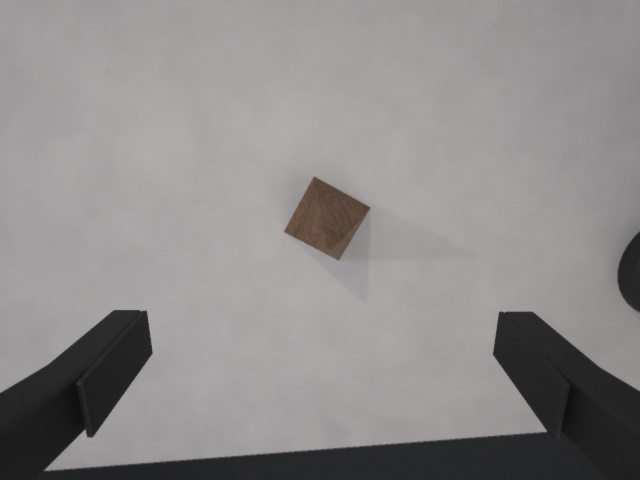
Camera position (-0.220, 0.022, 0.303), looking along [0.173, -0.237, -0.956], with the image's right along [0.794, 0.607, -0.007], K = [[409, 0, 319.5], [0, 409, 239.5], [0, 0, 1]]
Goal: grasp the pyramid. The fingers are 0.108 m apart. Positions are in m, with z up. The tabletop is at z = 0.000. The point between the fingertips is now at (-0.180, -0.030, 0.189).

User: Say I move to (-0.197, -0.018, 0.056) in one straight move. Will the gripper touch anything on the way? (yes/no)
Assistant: no

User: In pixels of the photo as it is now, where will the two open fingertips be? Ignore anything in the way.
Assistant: (224, 193) and (401, 193)

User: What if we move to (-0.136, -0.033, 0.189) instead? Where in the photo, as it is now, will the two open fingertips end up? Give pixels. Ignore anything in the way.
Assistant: (260, 409) and (585, 411)

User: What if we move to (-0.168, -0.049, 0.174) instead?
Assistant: (167, 366) and (464, 368)

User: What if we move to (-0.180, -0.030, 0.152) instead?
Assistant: (187, 284) and (457, 285)

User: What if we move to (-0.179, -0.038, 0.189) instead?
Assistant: (142, 352) and (481, 353)

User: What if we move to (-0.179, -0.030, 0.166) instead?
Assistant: (178, 301) and (472, 302)

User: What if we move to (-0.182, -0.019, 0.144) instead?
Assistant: (204, 255) and (467, 255)

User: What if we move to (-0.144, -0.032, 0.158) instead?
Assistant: (256, 345) and (526, 346)
